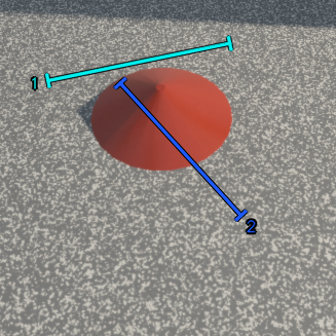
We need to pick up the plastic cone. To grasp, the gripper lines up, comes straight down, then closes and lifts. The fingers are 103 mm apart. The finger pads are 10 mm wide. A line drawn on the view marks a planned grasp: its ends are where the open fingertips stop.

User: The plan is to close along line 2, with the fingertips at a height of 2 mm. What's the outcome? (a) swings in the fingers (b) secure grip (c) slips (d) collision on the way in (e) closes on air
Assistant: d
